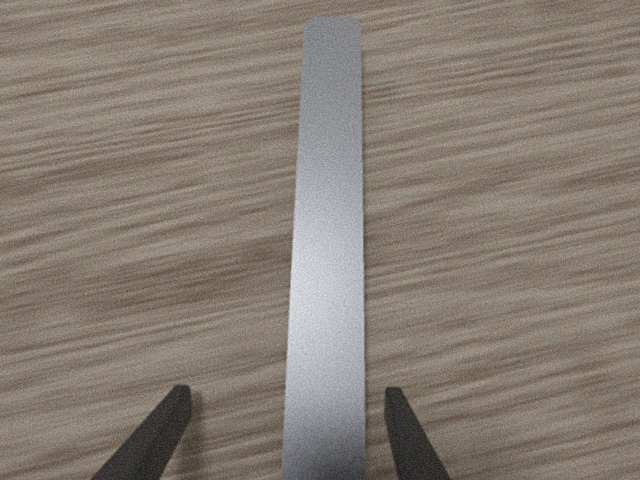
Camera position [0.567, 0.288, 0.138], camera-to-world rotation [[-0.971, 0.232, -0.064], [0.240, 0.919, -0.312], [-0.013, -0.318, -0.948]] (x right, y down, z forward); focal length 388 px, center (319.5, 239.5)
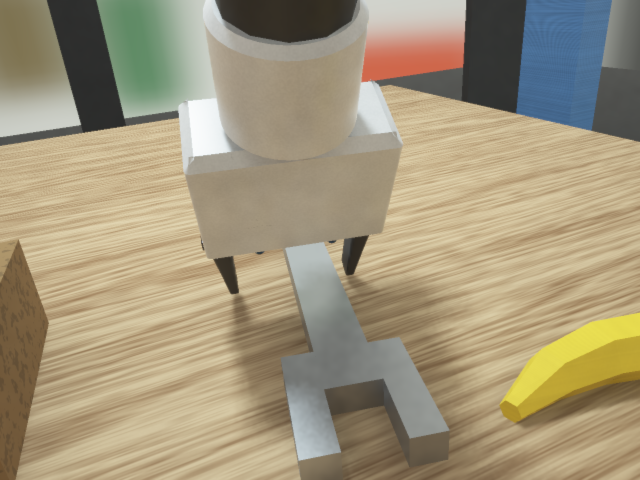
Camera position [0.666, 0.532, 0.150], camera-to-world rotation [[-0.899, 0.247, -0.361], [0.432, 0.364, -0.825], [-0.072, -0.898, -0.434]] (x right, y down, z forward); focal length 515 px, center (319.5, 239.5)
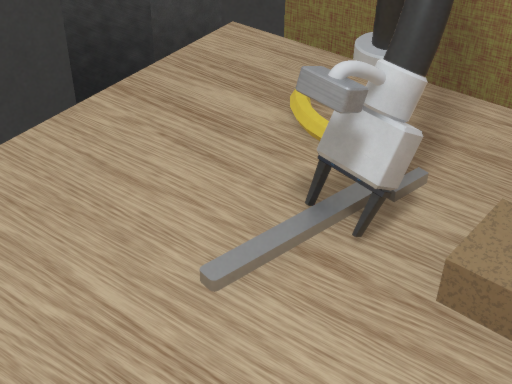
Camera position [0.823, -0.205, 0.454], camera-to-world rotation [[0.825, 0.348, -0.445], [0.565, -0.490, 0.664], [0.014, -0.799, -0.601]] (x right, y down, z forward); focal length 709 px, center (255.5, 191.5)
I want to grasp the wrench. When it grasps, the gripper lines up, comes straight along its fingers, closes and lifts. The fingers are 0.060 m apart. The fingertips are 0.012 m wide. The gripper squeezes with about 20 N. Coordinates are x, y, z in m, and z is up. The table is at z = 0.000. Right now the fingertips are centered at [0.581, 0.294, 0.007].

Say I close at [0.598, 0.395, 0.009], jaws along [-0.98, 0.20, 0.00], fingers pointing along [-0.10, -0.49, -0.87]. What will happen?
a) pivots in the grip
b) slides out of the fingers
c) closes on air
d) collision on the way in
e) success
a
